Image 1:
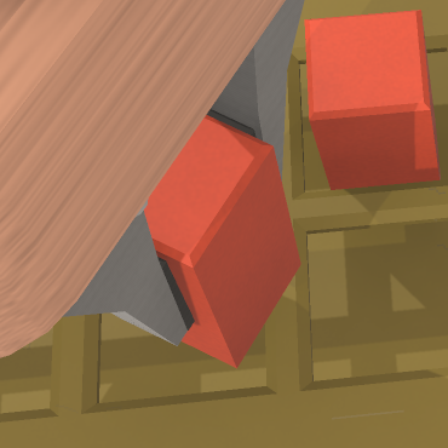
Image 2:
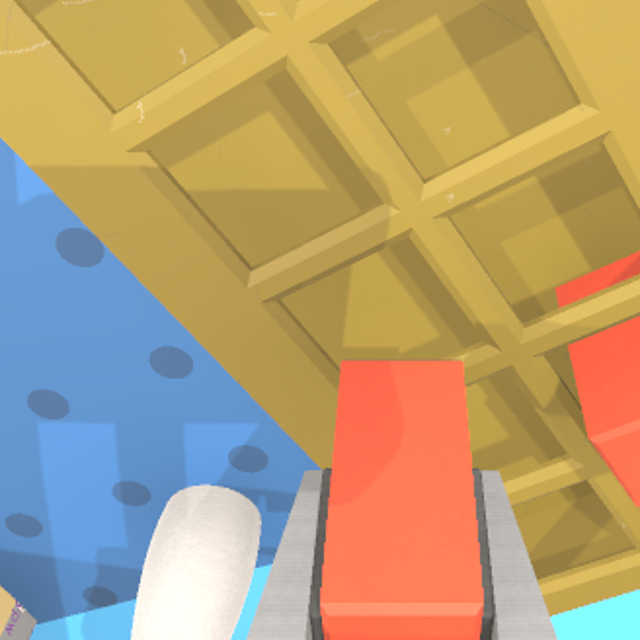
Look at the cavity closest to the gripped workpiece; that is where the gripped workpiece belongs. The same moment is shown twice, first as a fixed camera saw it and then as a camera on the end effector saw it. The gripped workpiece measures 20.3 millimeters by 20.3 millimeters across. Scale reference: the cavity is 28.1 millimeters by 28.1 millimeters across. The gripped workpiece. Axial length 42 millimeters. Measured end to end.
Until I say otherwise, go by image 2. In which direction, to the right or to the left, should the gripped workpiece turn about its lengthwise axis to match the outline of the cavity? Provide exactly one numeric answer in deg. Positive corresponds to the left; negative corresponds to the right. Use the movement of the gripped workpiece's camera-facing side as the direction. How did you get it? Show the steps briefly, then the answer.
Across its leading end, its midline runs from [349, 396] to [454, 396]
Matched to the cavity, that would run from [358, 414] to [447, 377]
So it's rolled about 32° to the right
=> 32
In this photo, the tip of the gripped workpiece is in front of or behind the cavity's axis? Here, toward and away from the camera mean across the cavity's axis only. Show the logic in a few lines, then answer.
Image 2: leading end at [401, 396], cavity at [382, 327]
Image 1: leading end at [215, 291], cavity at [179, 314]
Let g be the gap along the axis, d the offset away from image 2's camera, and s the offset to the right in image 2
s ≈ 4.1 mm
In image 2 it looks 11.6 mm out along the axis: 0.66 g + 0.75 d - 0.02 s = 11.6
In image 1 it looks -0.1 mm out along the axis: 0.44 g - 0.82 d + 0.37 s = -0.1
Solving: g = 9.6 mm, d = 7.1 mm
=> Behind
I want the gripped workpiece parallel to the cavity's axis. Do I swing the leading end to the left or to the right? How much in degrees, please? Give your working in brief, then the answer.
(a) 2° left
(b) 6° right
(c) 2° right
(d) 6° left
Leading end at [401, 396]
30 mm back along its center line: [401, 563]
If it were straight, that would be at [395, 555]
The difference has a component of 7.3 px to the right
At about 7.01 px/mm, that's 7.3 / 7.01 = 1.0 mm
Its tail end leans asin(1.0 / 30) = 2° that way, so its leading end points to the left
=> c
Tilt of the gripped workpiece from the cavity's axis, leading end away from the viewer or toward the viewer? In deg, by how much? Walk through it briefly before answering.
If it were straight, the gripped workpiece would be seen about 46° from end-on
It's seen about 50° from end-on
Its tail end leans 50 - 46 = 4° away from the viewer, so its leading end points toward the viewer
=> 4° toward
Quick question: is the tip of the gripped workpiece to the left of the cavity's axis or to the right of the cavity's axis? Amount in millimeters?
4.1 mm right
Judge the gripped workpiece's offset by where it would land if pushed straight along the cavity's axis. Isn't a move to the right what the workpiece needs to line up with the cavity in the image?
No
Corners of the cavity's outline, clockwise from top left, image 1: [98, 247], [260, 232], [265, 383], [93, 401]
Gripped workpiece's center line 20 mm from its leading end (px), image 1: [194, 239]
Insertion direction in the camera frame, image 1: [-0.02, 0.39, 0.92]
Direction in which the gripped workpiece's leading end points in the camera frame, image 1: [-0.09, 0.39, 0.92]
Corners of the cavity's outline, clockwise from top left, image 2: [275, 305], [408, 241], [487, 349], [360, 403]
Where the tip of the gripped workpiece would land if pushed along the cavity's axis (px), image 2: [403, 358]
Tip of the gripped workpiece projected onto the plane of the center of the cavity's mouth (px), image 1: [228, 312]
